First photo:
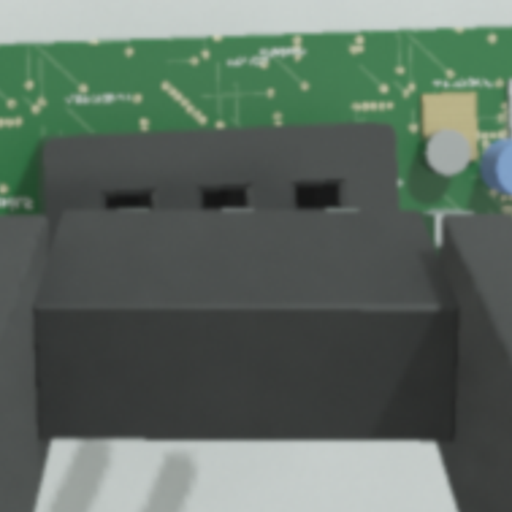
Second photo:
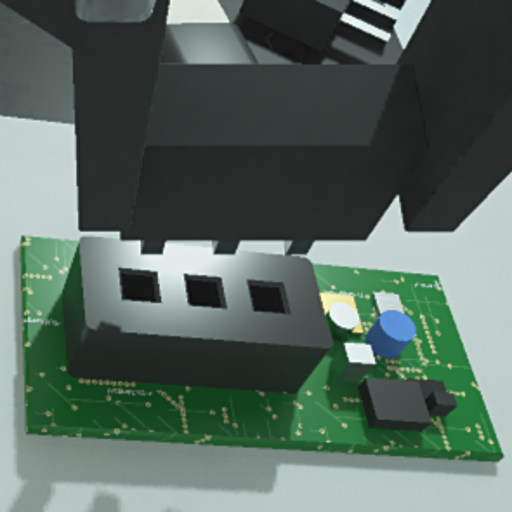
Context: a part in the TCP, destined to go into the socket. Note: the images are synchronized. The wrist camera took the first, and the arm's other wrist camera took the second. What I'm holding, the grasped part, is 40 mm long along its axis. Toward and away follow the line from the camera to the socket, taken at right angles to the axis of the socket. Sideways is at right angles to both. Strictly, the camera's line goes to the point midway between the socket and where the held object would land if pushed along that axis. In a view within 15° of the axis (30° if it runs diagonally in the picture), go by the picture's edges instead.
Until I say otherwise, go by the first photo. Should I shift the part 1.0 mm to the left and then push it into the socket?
No. That move goes the wrong way. Swing the part's rear end 10 degrees to the right and 14 degrees toward the top of the picture, pivoting on its leading end. Move the part 1.0 mm to the right. Then slide it straight in.
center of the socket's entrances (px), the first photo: (226, 213)
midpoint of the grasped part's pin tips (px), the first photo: (238, 223)
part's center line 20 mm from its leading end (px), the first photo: (241, 288)
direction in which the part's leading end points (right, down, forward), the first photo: [0.03, -0.23, 0.97]
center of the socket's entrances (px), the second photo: (205, 291)
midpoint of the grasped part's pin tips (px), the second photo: (222, 245)
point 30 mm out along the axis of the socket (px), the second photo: (267, 171)
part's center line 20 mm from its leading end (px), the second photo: (246, 184)
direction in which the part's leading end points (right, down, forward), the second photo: [0.00, 0.39, 0.92]
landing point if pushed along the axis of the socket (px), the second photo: (199, 290)
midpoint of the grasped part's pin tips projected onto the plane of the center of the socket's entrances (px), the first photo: (218, 214)

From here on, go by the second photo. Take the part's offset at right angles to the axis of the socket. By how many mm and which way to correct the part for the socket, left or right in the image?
0.9 mm right

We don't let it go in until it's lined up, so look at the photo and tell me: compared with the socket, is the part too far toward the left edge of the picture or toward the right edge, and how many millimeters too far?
Toward the left edge, 0.9 mm
